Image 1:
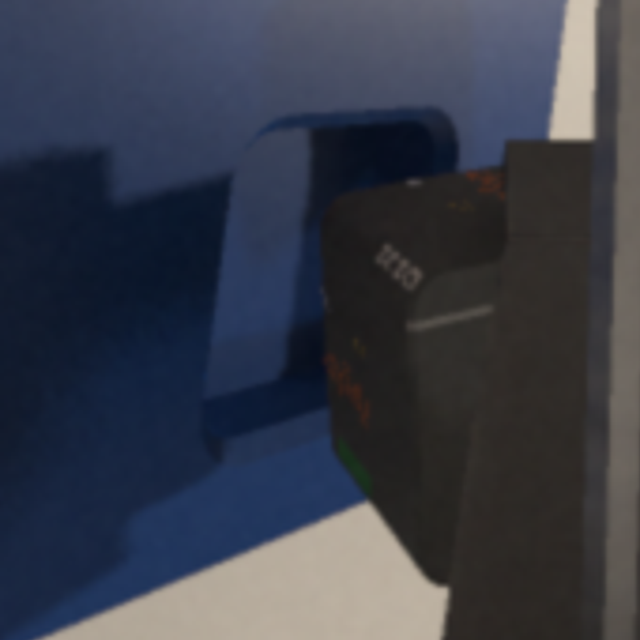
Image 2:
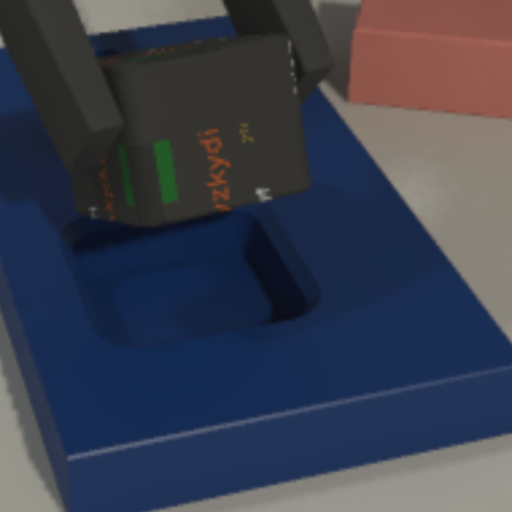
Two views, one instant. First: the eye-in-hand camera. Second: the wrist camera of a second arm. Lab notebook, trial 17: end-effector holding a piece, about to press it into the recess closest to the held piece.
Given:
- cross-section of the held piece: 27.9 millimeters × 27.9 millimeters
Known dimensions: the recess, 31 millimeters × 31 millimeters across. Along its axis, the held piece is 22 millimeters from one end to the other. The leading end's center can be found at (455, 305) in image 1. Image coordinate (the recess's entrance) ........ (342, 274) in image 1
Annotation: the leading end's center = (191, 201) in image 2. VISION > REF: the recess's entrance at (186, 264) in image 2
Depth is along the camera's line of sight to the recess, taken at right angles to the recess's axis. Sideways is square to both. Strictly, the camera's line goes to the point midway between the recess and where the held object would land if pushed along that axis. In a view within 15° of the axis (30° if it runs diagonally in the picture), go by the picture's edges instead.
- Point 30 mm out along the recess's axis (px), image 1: (580, 364)
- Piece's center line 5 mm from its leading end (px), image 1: (476, 324)
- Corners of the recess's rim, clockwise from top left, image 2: (65, 226), (249, 194), (317, 306), (113, 344)
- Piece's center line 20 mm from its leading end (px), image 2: (170, 67)
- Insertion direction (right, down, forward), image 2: [0.01, 0.83, 0.55]
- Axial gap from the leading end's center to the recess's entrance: 13.2 mm
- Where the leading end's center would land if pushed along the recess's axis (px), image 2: (191, 273)
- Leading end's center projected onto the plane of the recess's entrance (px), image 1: (359, 270)
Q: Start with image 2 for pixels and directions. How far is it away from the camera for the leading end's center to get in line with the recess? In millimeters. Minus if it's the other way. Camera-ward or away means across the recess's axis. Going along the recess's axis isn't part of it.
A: 2.4
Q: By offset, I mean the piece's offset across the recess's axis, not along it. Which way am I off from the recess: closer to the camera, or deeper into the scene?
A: Closer to the camera.
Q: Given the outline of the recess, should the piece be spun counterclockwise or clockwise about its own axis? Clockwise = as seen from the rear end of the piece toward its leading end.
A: Clockwise
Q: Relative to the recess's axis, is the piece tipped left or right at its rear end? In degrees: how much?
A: Left, 8.7 degrees
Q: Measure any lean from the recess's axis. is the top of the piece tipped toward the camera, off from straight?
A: no
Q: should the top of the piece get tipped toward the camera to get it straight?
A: yes
